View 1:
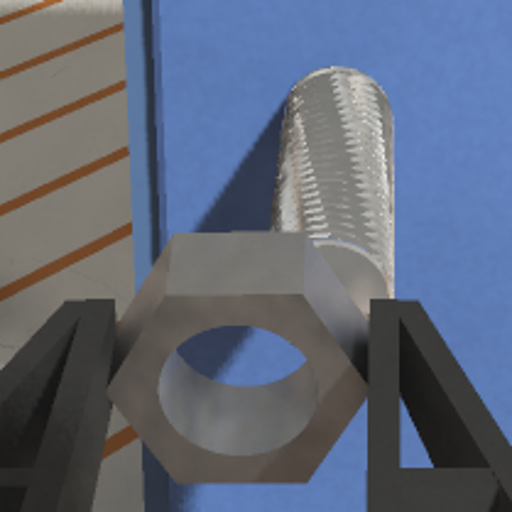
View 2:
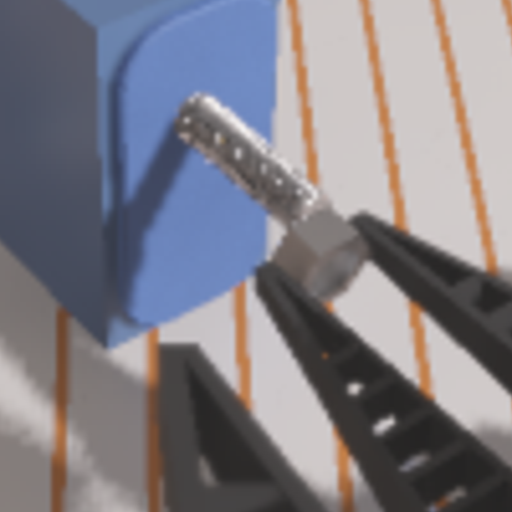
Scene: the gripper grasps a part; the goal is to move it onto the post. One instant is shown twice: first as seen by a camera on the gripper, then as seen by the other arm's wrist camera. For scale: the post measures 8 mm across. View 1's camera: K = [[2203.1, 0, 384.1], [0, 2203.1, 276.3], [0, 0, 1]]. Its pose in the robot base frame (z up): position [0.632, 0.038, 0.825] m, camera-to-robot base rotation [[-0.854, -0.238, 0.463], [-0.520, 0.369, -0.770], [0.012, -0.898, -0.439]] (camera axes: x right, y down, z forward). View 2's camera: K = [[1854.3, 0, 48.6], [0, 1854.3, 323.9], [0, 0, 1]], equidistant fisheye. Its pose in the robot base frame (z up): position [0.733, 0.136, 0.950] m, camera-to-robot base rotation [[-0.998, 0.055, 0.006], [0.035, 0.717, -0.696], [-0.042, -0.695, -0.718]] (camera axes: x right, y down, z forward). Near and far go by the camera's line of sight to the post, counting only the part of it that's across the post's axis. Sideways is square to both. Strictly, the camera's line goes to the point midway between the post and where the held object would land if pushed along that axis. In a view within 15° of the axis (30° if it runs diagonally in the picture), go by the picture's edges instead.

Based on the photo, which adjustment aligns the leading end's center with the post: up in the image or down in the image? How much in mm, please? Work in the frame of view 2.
up, 3.7 mm
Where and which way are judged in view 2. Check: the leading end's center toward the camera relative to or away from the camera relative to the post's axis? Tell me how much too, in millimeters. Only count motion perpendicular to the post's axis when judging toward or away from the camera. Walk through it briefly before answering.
View 2: leading end at (303, 244), post at (312, 217)
View 1: leading end at (243, 323), post at (328, 299)
Let g be the gap along the axis, d the offset away from view 2's camera, and s the offset downward in view 2
s ≈ 3.7 mm
In view 2 it looks 1.5 mm out along the axis: 0.84 g + 0.55 d = 1.5
In view 1 it looks -4.8 mm across the axis (right is positive): 0.62 d - 0.78 s = -4.8
Solving: g = 3.8 mm, d = -3.1 mm
Answer: toward, 3.1 mm
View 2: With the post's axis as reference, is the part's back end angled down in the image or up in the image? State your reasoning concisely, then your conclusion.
Leading end at (303, 244)
10 mm back along its center line: (348, 289)
If it were straight, that would be at (348, 284)
The difference has a component of 4.0 px down in the image
At about 7.09 px/mm, that's 4.0 / 7.09 = 0.6 mm
Its back end leans asin(0.6 / 10) = 3° that way, so its leading end points up in the image
Answer: down
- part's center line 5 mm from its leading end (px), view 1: (239, 373)
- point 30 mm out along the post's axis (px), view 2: (449, 338)
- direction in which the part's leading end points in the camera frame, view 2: [-0.56, -0.65, 0.51]
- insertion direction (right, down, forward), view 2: [-0.55, -0.58, 0.60]
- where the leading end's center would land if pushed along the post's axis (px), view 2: (287, 229)
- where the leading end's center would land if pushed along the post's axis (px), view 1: (247, 294)
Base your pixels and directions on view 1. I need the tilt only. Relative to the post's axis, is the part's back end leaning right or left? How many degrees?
right, 1 degree
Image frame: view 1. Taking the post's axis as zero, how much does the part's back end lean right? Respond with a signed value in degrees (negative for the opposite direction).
1
